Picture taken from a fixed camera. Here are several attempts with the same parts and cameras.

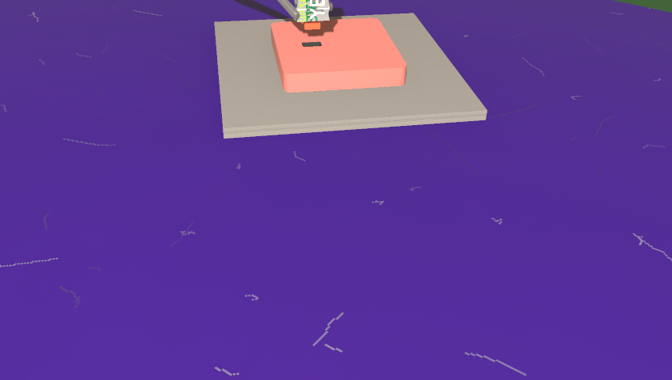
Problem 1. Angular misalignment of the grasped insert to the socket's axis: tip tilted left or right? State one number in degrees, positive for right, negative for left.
0
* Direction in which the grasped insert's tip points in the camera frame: [-0.01, 0.82, 0.57]

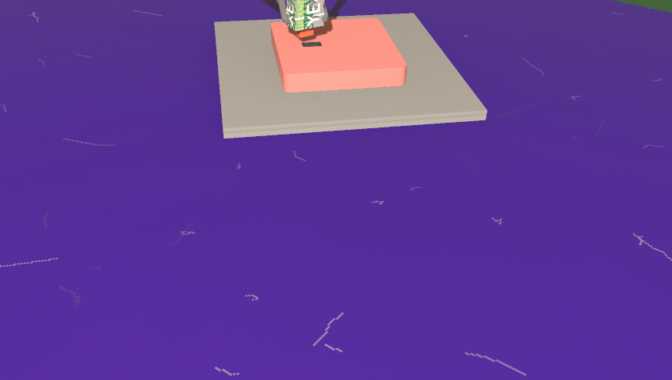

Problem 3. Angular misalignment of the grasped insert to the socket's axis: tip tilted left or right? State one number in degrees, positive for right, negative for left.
-1
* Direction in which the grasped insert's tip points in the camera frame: [-0.04, 0.81, 0.58]

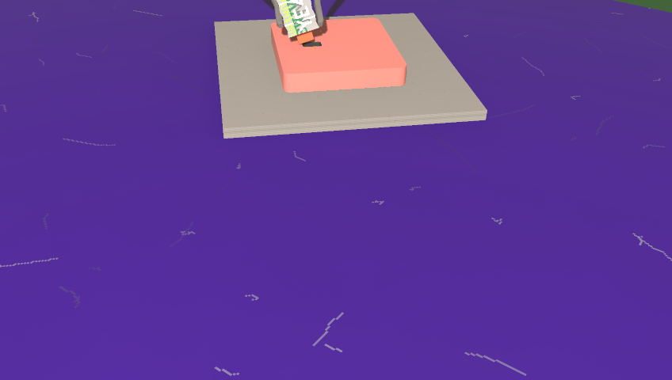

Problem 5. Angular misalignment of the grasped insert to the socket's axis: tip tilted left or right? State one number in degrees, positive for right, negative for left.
18
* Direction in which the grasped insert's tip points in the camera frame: [0.29, 0.86, 0.42]

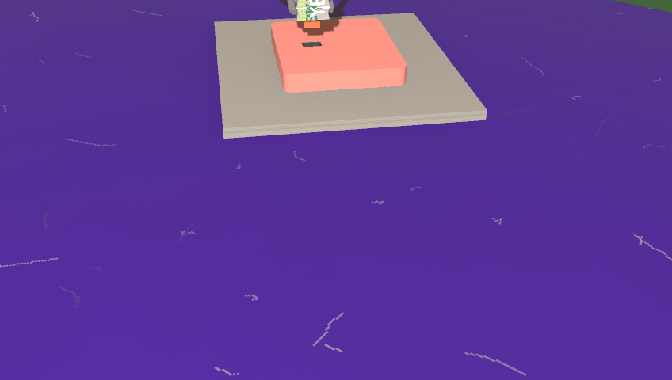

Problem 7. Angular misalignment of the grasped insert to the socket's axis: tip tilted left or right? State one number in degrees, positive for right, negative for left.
0
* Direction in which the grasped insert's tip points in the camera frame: [-0.02, 0.82, 0.57]

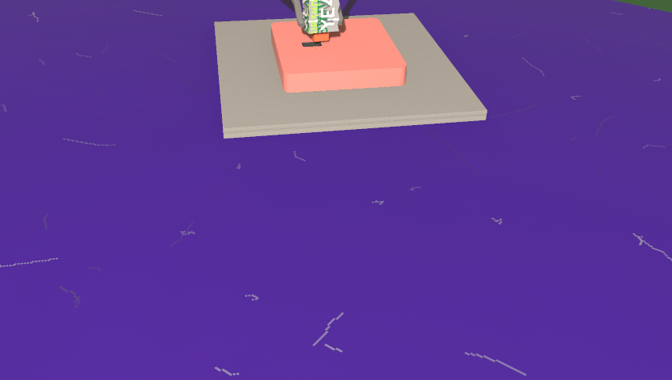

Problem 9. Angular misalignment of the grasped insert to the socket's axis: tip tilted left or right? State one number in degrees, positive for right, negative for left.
-1
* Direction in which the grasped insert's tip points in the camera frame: [-0.03, 0.87, 0.49]

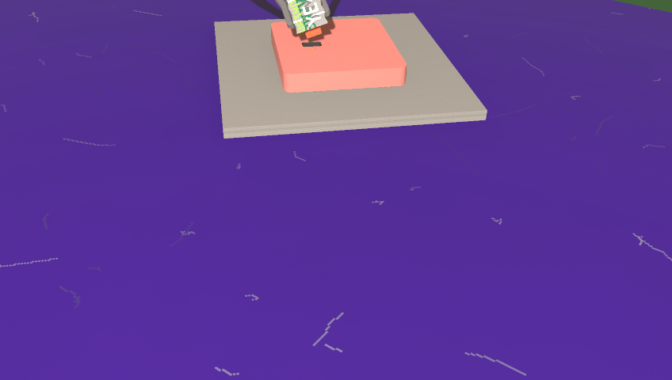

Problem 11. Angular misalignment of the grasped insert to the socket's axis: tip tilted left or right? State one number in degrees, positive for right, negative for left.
17
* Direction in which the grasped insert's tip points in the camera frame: [0.27, 0.77, 0.58]
